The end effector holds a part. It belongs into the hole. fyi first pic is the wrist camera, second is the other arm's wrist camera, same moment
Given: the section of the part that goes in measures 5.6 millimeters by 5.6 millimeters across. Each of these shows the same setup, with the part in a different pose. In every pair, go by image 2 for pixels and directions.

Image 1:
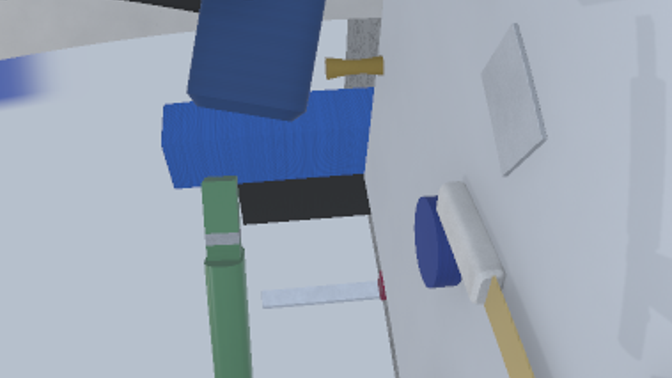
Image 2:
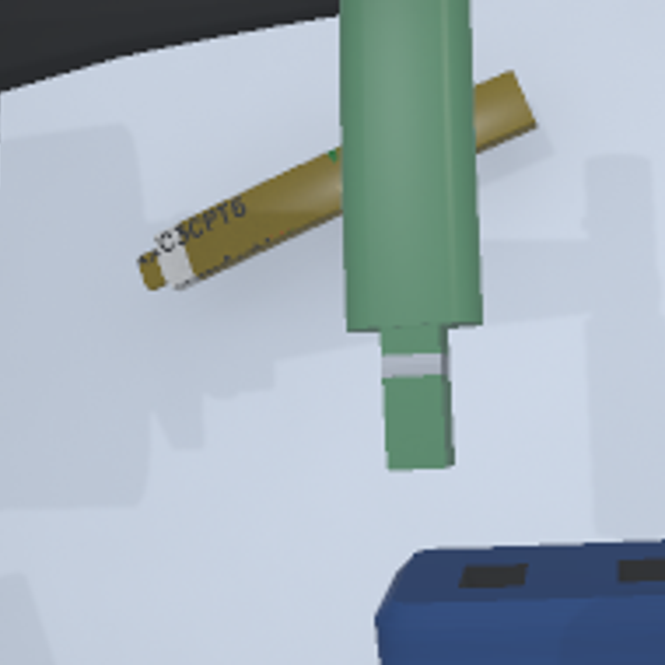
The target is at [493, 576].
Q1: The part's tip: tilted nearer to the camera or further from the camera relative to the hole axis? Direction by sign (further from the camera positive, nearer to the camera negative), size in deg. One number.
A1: -12
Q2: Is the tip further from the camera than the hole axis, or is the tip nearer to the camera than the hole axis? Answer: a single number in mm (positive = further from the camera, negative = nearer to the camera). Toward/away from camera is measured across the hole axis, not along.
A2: -0.4
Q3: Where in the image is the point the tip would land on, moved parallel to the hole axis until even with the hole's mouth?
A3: [432, 582]

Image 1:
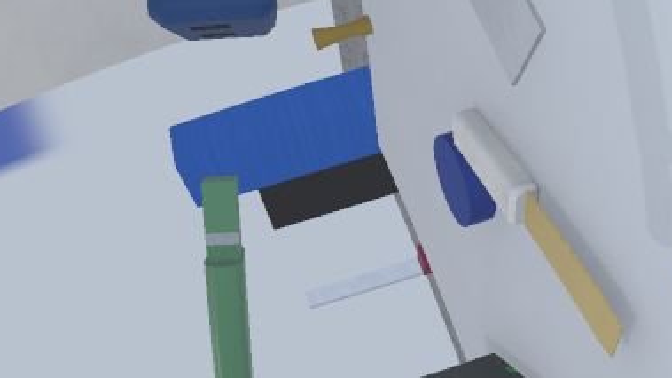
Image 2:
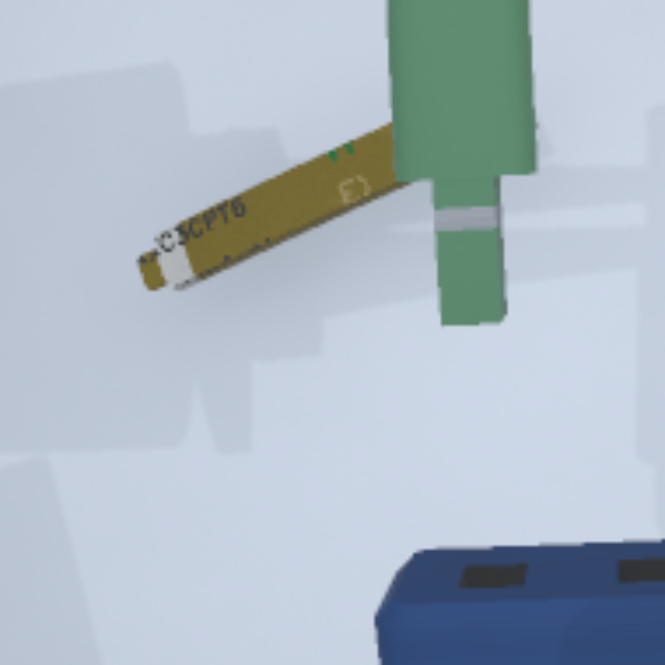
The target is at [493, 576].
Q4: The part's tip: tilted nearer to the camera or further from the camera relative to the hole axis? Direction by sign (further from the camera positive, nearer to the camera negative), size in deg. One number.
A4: 0
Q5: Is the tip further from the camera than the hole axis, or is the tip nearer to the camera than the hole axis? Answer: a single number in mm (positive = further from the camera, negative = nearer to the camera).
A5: 0.0
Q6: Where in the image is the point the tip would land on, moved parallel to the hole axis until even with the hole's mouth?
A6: [493, 576]

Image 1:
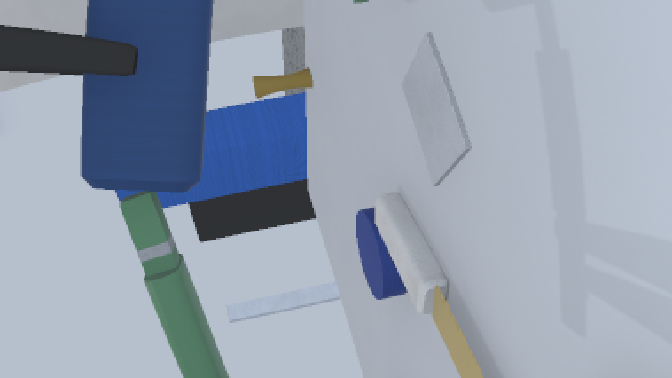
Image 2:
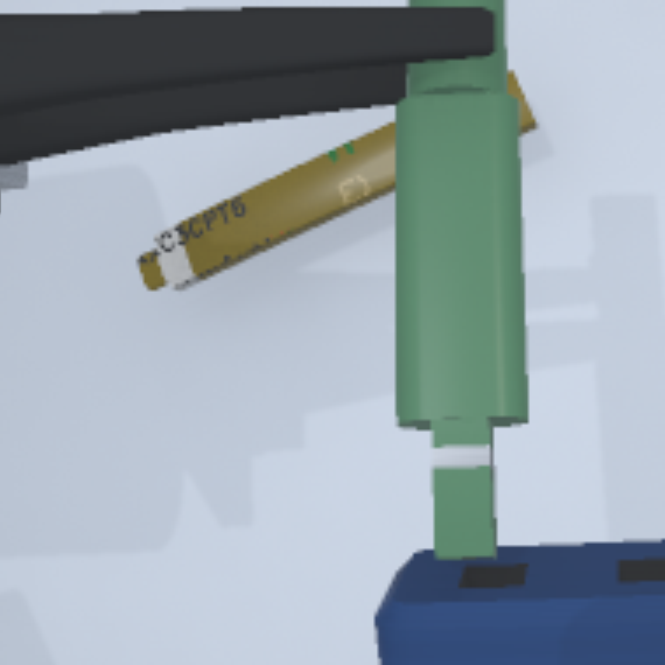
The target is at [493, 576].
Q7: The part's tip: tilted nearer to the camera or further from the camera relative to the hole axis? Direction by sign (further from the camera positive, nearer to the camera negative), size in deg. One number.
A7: -21
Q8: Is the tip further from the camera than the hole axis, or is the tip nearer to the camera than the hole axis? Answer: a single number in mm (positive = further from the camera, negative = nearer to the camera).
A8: +0.4
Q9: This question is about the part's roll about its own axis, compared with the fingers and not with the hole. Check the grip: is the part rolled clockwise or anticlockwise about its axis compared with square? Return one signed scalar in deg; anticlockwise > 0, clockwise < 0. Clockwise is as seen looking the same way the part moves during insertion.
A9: -3
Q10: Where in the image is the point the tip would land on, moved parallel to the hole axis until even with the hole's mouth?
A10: [468, 576]

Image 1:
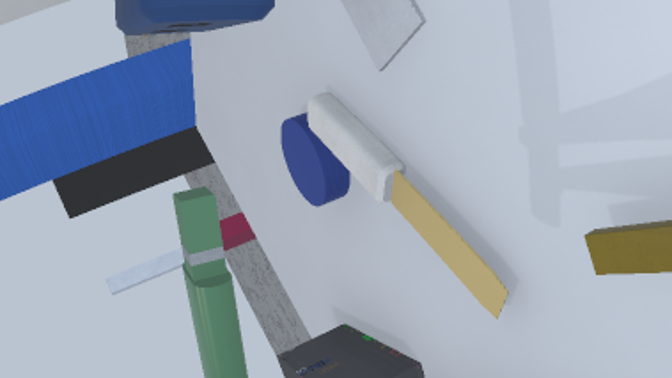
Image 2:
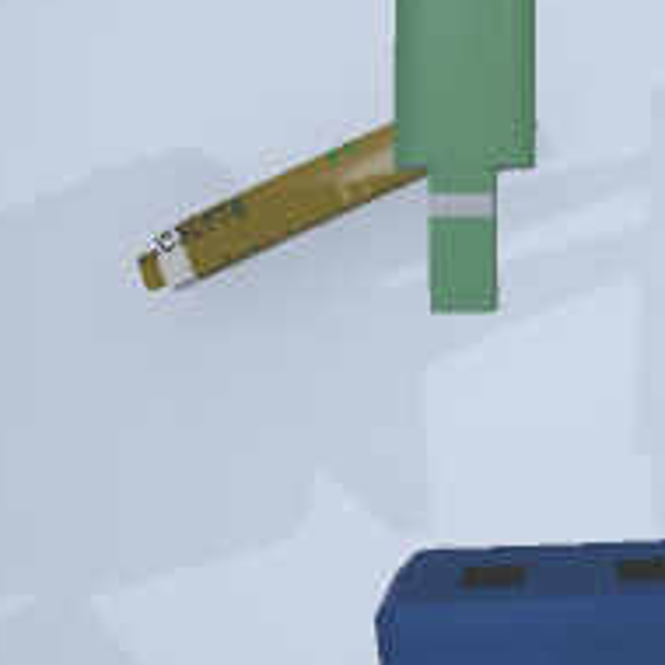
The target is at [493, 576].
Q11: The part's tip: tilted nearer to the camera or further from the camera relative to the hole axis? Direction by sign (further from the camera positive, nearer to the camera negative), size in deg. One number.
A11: -6
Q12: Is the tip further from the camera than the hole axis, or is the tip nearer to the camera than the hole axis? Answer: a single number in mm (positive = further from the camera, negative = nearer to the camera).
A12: -0.9
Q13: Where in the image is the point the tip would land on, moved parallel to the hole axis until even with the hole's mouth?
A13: [484, 580]

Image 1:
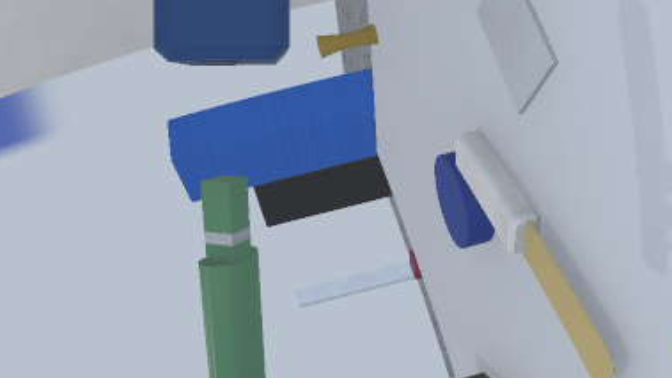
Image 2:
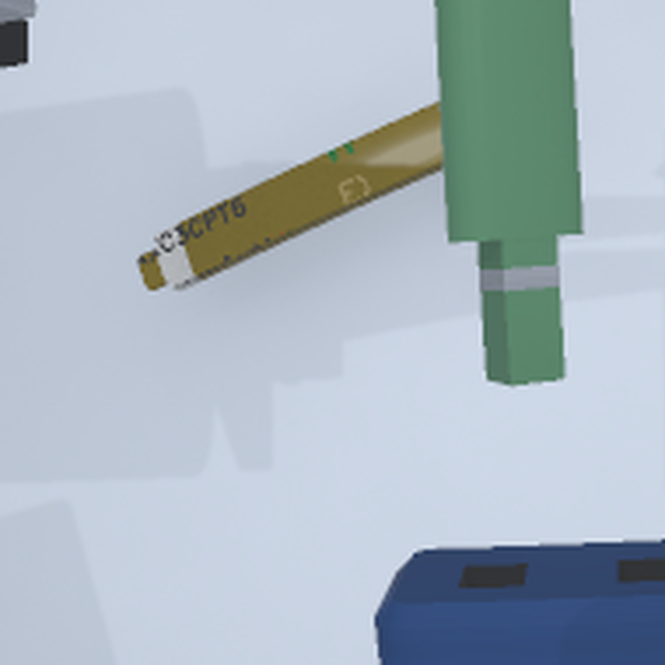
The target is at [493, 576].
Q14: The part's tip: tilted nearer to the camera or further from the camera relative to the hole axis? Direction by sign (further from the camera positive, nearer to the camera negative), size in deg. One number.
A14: -3
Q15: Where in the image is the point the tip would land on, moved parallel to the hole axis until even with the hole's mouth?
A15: [538, 573]
